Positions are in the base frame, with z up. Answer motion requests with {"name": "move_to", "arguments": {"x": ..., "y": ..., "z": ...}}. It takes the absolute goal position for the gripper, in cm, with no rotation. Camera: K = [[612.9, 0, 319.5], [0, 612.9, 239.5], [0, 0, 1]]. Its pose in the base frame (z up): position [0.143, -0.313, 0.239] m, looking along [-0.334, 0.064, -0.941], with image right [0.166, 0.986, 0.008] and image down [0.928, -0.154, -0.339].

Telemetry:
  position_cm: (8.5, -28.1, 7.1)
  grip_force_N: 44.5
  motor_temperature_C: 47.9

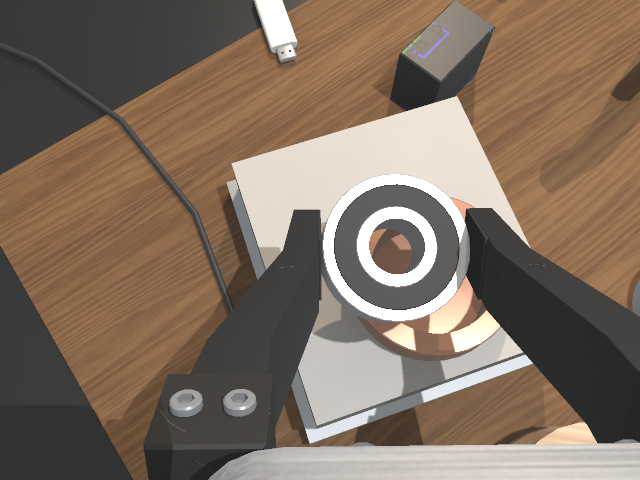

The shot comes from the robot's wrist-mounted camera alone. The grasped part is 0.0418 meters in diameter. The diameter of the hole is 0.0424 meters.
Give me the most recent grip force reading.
44.5 N

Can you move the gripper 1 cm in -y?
{"name": "move_to", "arguments": {"x": 8.5, "y": -29.1, "z": 7.1}}

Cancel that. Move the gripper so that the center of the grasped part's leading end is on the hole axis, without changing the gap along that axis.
{"name": "move_to", "arguments": {"x": 8.8, "y": -26.4, "z": 7.1}}
